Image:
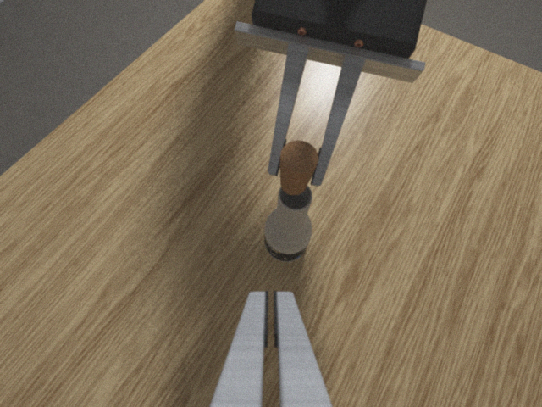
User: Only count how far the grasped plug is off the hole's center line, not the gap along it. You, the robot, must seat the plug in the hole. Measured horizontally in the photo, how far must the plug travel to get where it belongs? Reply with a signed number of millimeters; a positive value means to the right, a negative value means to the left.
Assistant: +3 mm
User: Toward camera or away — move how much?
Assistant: 5 mm toward the camera.
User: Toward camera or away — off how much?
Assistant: 5 mm away from the camera.
